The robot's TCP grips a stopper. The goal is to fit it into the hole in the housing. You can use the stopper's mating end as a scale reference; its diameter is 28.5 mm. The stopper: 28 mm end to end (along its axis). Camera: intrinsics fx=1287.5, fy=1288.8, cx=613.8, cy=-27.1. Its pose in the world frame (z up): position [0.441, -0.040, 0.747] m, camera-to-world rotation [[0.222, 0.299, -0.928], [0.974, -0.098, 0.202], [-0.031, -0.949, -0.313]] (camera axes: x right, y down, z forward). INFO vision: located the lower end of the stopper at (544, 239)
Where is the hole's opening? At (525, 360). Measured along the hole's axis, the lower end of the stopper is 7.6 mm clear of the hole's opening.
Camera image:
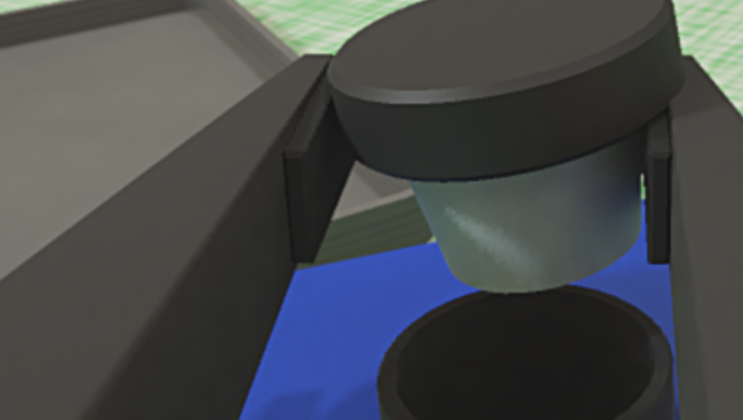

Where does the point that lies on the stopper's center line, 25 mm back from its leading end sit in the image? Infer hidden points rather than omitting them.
(504, 45)
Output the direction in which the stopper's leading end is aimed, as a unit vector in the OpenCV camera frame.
[0.17, 0.95, 0.28]
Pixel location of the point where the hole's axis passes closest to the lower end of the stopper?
(522, 301)
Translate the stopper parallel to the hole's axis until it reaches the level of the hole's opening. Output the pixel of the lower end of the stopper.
(547, 295)
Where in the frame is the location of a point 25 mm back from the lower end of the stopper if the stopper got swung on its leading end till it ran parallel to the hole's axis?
(534, 45)
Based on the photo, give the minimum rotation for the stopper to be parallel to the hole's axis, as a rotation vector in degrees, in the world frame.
[-7, 4, 0]
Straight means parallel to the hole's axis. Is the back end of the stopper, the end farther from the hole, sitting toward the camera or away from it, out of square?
Away from it
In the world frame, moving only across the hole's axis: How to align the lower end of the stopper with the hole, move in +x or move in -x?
+x
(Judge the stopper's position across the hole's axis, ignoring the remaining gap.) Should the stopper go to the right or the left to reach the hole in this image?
The left
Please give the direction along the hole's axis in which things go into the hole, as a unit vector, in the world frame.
[0.00, 0.00, -1.00]
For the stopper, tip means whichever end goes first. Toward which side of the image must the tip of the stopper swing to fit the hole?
Left
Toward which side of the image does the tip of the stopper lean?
Right
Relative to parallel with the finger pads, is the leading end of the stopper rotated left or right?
Right
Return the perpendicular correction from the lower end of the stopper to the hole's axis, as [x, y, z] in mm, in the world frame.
[12.4, -4.7, 0.0]
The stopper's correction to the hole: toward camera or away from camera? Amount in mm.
Toward camera, 13 mm.
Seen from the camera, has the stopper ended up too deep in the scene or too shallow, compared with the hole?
Too deep
